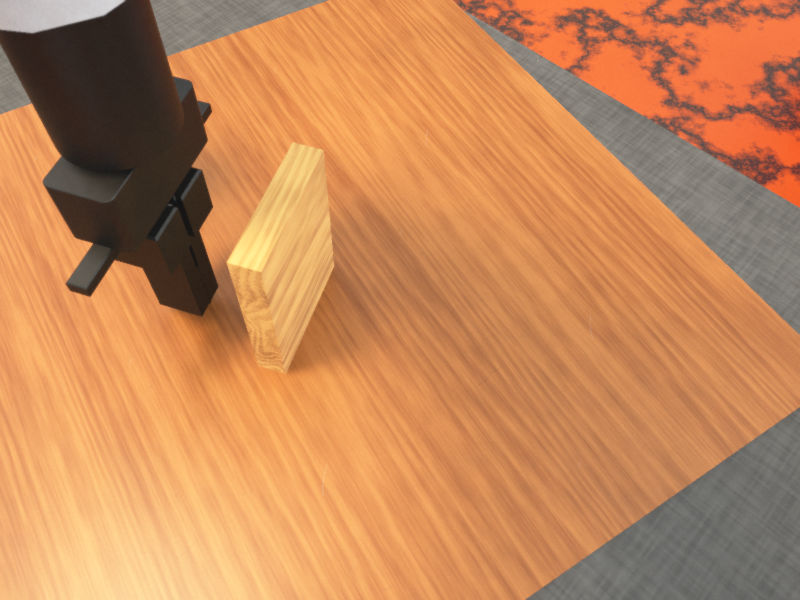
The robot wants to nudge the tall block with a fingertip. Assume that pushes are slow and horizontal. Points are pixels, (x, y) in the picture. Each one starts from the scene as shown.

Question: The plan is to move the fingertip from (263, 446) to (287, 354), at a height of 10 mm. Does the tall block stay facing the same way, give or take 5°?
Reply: Yes

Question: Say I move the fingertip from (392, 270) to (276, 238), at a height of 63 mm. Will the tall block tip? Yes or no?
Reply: Yes

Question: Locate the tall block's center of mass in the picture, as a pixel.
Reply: (289, 264)

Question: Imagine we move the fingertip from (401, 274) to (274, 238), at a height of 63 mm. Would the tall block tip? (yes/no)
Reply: yes

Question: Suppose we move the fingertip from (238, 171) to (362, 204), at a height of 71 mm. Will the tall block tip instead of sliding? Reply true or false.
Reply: true

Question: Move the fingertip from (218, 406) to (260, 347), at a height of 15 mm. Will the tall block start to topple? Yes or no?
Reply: No
